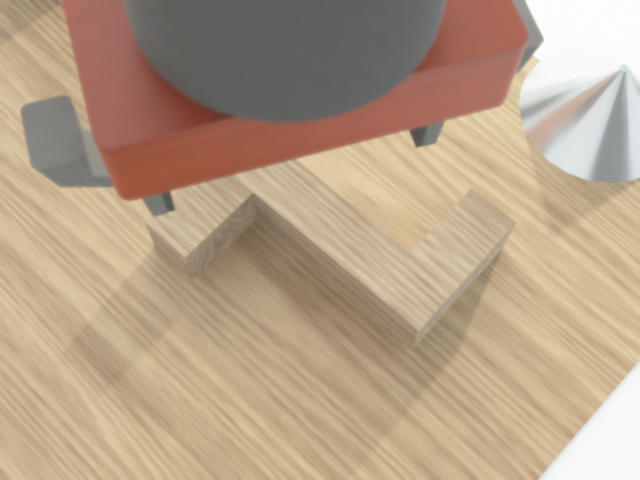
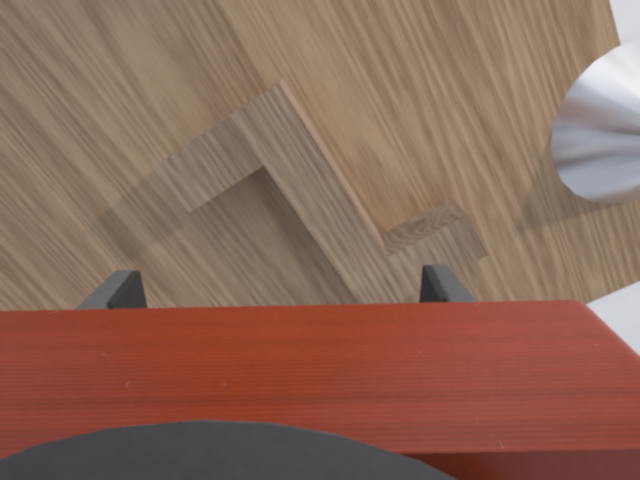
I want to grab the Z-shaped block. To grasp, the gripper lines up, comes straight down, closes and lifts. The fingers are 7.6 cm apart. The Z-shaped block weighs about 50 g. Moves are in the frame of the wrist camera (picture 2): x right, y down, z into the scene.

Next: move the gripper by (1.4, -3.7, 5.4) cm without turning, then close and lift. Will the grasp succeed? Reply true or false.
false

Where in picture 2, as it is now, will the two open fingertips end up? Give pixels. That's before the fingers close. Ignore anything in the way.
(235, 183) and (424, 180)
